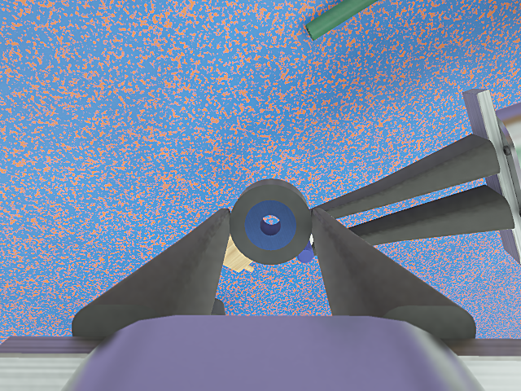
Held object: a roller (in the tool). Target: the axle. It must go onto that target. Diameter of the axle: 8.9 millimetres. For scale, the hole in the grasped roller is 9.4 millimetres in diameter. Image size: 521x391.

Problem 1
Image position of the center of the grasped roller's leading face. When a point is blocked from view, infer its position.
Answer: (271, 215)

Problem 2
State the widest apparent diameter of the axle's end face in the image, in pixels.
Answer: 13

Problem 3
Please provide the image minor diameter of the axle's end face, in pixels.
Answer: 12

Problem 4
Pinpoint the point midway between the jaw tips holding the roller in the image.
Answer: (270, 219)

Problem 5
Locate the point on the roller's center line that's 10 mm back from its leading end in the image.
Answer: (271, 220)

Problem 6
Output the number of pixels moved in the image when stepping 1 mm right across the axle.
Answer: 1.9

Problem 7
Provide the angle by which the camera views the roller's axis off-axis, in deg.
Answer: 13

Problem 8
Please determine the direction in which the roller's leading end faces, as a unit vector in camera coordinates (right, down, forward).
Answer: [0.06, -0.18, 0.98]

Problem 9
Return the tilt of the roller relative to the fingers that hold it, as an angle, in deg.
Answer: 3

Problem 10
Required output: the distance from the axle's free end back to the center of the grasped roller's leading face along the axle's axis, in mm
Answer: 3.1

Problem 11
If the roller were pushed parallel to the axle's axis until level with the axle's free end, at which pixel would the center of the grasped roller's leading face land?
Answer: (271, 213)

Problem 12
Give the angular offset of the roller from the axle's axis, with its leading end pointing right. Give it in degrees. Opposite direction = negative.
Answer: 2

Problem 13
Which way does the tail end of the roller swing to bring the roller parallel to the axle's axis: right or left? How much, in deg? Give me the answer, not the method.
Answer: 2° right

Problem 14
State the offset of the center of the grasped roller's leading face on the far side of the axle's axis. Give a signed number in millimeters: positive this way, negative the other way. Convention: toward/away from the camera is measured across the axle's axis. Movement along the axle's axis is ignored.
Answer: -25.1

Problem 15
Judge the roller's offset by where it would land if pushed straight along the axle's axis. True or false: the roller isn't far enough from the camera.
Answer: True
